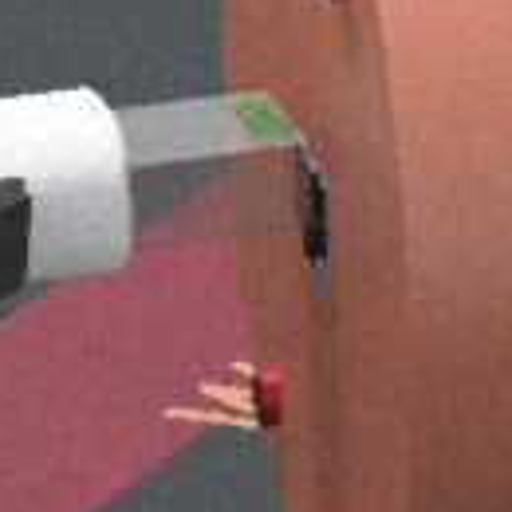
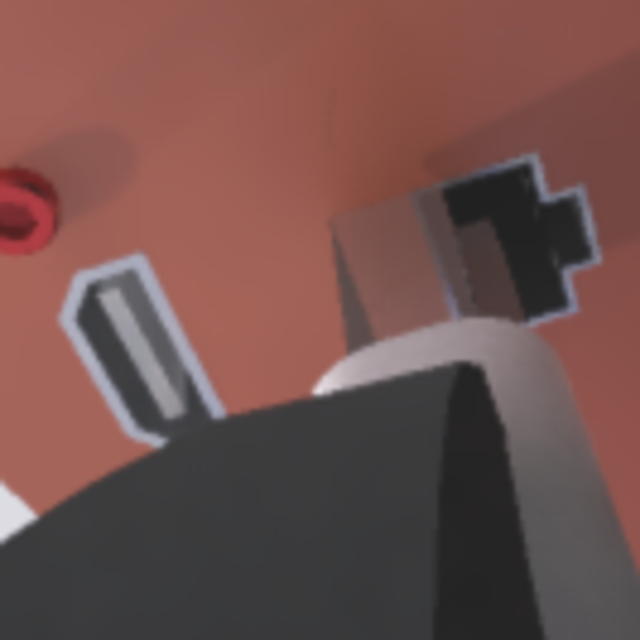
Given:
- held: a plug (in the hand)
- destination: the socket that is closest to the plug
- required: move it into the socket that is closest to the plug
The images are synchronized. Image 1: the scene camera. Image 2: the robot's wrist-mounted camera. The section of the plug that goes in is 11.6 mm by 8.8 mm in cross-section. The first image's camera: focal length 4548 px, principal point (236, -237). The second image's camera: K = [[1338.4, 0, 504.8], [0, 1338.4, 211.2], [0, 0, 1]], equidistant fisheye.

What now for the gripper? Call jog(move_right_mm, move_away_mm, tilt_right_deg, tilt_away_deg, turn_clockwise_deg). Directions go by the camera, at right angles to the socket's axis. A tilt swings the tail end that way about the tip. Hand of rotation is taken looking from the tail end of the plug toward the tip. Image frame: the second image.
jog(5.4, 1.7, 0, 6, 0)
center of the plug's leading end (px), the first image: (289, 153)
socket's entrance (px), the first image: (310, 203)
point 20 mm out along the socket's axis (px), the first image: (66, 226)
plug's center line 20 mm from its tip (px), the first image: (47, 186)
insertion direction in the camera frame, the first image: [0.98, -0.07, 0.18]
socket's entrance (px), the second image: (497, 254)
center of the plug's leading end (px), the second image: (412, 278)
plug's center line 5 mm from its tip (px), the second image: (422, 324)
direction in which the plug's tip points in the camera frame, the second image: [-0.18, -0.48, 0.86]
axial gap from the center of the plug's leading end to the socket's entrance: 2 mm
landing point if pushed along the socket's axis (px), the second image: (407, 257)
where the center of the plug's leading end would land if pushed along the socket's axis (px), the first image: (314, 151)
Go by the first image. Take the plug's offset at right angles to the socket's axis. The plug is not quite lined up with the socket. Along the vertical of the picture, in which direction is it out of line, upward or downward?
Upward
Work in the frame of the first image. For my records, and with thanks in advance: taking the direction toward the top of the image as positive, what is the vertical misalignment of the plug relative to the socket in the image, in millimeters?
+4 mm
